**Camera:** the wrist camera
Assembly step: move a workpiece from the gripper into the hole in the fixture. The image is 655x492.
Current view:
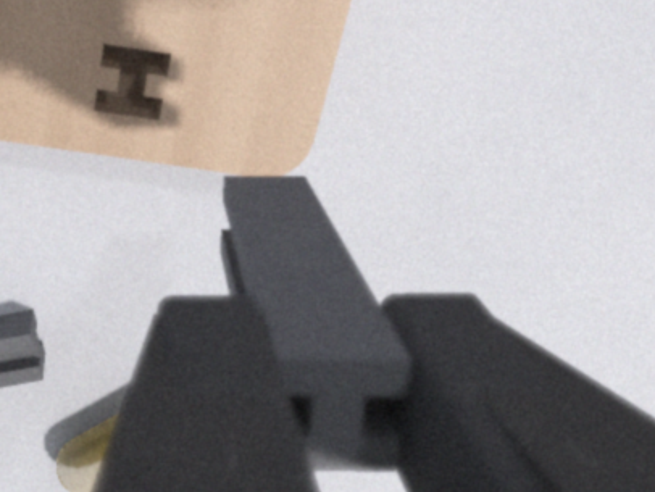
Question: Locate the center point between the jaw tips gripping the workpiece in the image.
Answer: [311, 354]

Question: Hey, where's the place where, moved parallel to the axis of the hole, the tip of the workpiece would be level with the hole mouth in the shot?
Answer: [228, 137]

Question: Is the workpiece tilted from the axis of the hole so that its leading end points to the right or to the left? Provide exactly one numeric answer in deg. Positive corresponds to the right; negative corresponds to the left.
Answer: 1

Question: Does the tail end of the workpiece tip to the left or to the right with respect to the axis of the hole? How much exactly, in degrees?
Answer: left, 1 degree

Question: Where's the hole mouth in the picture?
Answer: [132, 82]

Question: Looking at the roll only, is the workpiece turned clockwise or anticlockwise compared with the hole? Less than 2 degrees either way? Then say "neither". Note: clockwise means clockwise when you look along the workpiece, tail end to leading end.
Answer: anticlockwise

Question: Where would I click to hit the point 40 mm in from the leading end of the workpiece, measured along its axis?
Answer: [318, 368]

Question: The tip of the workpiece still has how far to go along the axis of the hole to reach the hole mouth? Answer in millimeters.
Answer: Can't tell exactly from nearly end-on: roughly 22 to 37 mm. A side view would help.

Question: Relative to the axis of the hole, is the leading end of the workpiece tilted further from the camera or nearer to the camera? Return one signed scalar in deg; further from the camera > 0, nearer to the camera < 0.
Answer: 3

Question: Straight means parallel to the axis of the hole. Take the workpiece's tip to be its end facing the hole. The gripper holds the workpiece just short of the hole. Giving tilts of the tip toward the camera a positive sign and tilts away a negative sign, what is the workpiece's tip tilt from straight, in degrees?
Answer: -3°

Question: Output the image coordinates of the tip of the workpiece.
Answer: [261, 214]

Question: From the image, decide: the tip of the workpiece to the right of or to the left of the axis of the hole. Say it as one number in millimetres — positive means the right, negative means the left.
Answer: 12

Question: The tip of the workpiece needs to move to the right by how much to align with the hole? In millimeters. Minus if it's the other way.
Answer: -12

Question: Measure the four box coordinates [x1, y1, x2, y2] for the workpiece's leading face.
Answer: [220, 176, 304, 252]

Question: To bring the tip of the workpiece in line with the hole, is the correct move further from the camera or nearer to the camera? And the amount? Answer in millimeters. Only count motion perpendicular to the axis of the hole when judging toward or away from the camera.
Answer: nearer, 13 mm

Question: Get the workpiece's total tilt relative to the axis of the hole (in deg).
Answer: 4 degrees
